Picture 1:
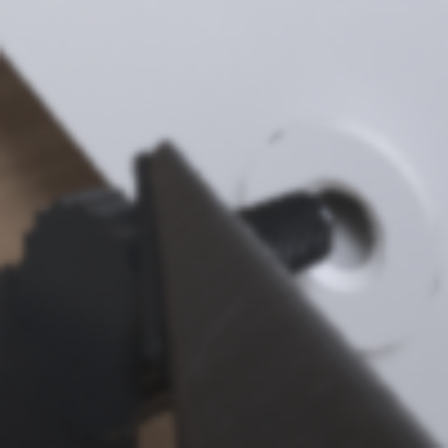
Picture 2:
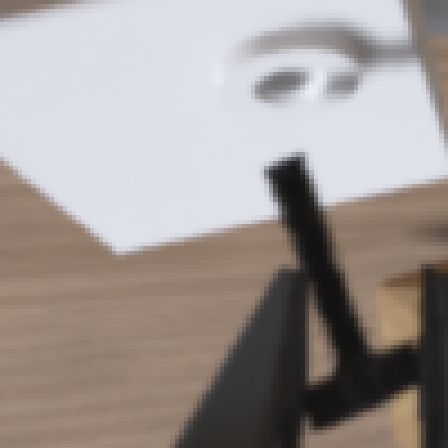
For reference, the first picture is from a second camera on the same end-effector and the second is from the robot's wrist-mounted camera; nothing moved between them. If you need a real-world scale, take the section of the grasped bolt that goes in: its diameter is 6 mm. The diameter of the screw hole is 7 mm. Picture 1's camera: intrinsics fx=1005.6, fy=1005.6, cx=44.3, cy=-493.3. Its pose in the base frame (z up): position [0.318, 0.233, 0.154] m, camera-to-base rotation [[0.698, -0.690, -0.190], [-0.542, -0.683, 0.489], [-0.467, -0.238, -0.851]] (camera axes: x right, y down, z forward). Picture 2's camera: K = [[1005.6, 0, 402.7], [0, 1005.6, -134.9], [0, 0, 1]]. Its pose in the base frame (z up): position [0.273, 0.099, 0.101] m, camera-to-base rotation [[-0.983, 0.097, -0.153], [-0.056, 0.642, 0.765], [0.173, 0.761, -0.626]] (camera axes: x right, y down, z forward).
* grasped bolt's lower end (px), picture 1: (308, 226)
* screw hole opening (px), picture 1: (336, 233)
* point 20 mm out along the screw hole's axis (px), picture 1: (281, 326)
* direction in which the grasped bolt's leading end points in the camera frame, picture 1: [0.74, 0.23, 0.63]
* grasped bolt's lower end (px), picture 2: (283, 161)
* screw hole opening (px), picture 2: (289, 86)
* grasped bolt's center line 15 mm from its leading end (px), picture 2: (326, 281)
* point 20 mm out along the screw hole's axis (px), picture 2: (307, 240)
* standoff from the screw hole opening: 8.7 mm
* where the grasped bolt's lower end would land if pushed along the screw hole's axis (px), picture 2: (277, 99)
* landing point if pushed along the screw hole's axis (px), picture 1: (329, 193)
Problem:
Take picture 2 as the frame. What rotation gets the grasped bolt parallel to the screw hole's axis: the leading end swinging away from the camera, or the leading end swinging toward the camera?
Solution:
away
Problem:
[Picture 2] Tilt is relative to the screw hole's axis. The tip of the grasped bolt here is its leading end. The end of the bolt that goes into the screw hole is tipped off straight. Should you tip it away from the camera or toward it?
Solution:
away
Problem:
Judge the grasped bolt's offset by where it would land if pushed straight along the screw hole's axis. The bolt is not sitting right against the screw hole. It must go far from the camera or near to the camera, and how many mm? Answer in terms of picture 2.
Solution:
Near to the camera, by 2.9 mm.
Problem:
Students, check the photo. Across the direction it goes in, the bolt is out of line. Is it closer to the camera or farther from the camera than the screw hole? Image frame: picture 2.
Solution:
Farther
